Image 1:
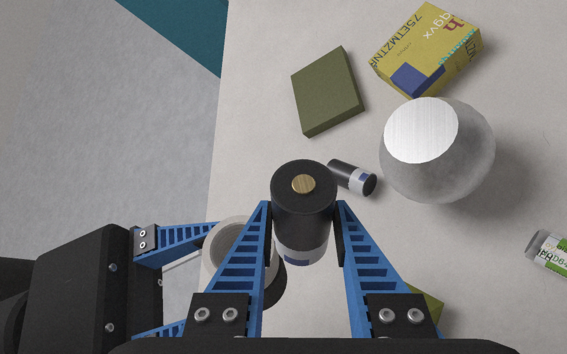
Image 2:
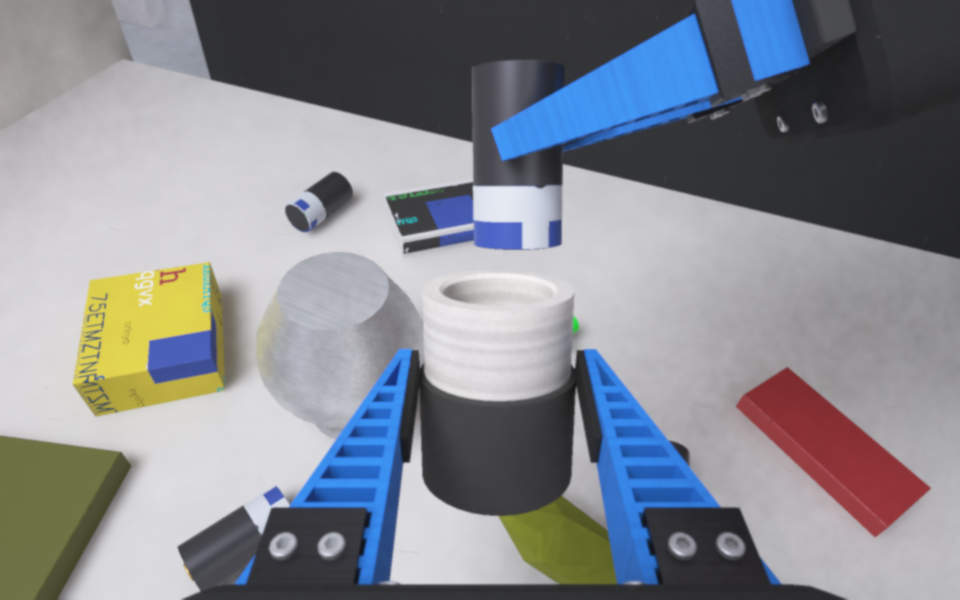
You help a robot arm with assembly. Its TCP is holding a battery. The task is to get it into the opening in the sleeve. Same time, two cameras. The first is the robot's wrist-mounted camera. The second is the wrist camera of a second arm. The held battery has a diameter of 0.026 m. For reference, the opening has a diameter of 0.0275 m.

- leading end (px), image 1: [301, 241]
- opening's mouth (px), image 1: [237, 247]
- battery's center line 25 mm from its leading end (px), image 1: [302, 216]
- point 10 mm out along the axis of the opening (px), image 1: [233, 239]
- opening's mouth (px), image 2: [498, 288]
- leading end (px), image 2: [517, 245]
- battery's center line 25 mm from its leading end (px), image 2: [517, 158]
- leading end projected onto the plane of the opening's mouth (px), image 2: [517, 258]
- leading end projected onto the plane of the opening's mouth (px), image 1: [301, 244]

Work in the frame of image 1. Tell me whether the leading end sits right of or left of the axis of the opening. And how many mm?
31.0 mm right

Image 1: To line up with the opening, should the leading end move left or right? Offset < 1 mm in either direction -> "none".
left

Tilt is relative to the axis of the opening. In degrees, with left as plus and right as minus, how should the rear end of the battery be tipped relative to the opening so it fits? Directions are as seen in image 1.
+5°

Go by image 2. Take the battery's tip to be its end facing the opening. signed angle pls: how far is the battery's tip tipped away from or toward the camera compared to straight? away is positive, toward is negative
-5°

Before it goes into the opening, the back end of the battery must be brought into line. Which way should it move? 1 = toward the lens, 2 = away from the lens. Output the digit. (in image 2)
1

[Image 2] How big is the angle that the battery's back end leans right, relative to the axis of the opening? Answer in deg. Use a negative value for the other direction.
-1
